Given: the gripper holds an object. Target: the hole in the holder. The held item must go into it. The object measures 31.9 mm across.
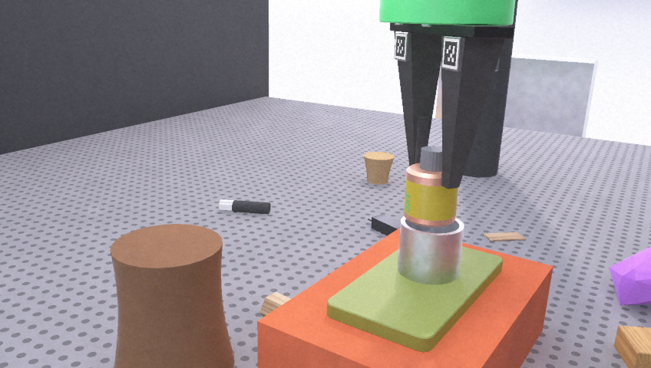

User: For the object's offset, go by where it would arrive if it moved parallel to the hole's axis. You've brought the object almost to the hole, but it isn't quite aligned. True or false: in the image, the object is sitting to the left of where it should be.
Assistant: True
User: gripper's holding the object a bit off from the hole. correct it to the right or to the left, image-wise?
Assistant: to the right
